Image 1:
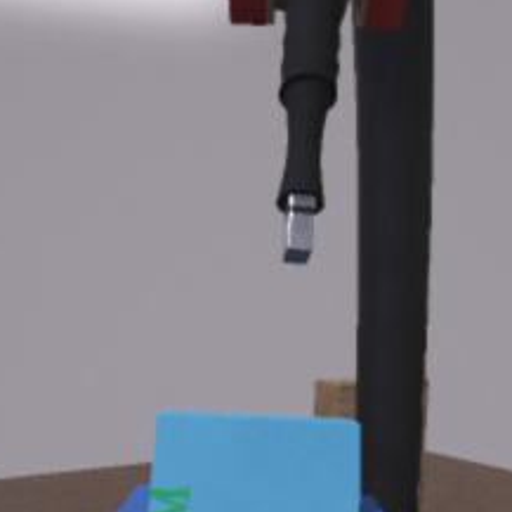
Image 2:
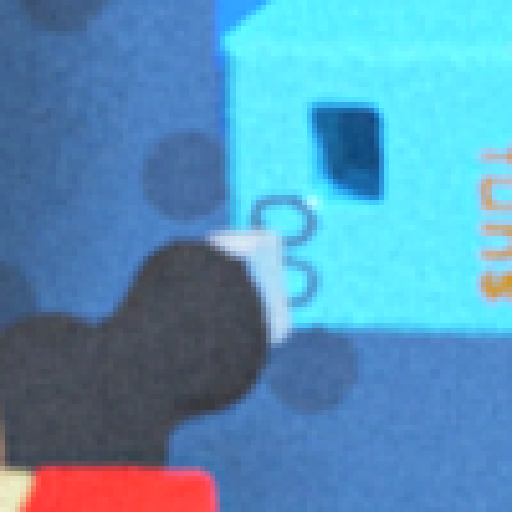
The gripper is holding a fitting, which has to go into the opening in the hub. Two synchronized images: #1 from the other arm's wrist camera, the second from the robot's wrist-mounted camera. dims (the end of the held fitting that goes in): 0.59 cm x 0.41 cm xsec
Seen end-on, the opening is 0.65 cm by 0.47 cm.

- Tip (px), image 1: (296, 256)
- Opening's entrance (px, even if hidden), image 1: (299, 427)
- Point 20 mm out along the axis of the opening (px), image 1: (304, 297)
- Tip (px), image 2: (249, 284)
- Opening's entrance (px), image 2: (344, 155)
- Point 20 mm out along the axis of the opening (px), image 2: (259, 243)
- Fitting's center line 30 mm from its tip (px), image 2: (45, 450)
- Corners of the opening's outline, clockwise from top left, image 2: (306, 104), (380, 106), (383, 206), (309, 204)
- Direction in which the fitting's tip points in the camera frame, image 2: [0.07, -0.21, 0.98]
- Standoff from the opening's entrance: 26.8 mm
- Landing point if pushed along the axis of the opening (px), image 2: (365, 161)
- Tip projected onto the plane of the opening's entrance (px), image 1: (290, 427)
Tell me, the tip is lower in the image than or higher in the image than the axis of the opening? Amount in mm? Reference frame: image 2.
Lower, 0.3 mm
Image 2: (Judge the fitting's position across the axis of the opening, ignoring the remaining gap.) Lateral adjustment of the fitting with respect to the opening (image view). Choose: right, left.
Left
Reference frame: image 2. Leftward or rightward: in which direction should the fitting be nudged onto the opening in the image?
Leftward
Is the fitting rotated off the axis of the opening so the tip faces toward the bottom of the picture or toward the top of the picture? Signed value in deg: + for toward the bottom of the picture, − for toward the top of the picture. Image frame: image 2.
2
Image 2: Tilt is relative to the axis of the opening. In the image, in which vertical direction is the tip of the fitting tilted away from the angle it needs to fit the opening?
Down
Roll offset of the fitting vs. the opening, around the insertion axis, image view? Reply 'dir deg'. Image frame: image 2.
ccw 5
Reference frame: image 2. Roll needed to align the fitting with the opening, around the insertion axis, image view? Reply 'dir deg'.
cw 5
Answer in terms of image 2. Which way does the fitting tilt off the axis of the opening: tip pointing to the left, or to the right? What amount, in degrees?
Right, 2°
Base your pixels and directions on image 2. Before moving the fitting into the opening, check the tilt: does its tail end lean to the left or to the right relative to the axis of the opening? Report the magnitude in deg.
Left, 2°
